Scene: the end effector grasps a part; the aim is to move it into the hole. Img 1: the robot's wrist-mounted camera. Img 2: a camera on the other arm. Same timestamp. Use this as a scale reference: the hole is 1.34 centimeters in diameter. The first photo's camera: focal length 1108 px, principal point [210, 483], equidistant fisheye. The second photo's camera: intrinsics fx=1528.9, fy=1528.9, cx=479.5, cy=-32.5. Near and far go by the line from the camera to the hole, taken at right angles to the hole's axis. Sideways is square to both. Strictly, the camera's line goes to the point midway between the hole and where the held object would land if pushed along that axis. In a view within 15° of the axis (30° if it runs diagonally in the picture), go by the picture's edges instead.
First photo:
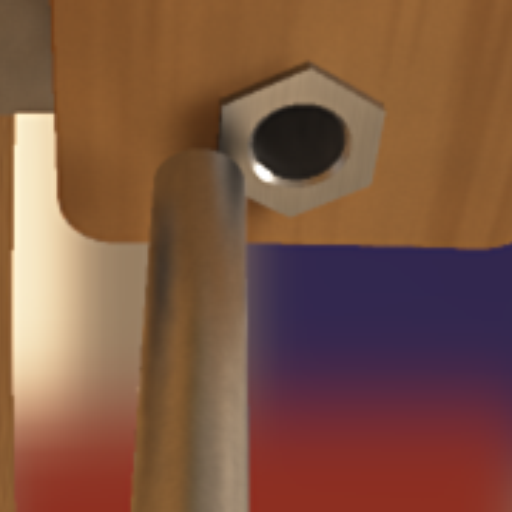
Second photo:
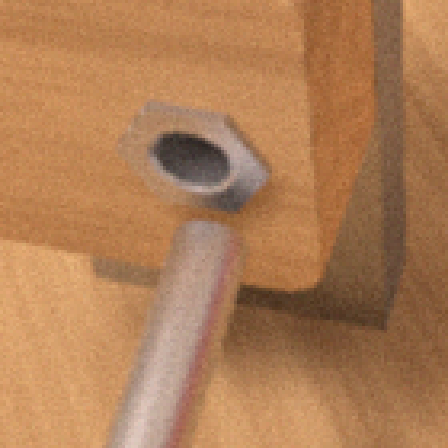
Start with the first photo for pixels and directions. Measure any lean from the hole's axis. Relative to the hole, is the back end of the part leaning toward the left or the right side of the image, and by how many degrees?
Toward the left side, 5 degrees

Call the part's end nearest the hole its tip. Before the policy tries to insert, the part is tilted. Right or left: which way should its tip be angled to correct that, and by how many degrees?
Left, 5 degrees

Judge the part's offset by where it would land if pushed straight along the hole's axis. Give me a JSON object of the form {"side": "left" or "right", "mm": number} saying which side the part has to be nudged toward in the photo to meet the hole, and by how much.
{"side": "right", "mm": 14.8}

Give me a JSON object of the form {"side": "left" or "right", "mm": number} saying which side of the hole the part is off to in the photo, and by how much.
{"side": "left", "mm": 14.8}

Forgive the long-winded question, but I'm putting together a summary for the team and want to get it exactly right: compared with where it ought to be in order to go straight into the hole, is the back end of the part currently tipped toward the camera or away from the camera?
Away

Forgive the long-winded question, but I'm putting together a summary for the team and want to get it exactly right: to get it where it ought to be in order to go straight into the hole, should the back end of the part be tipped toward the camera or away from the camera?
Toward
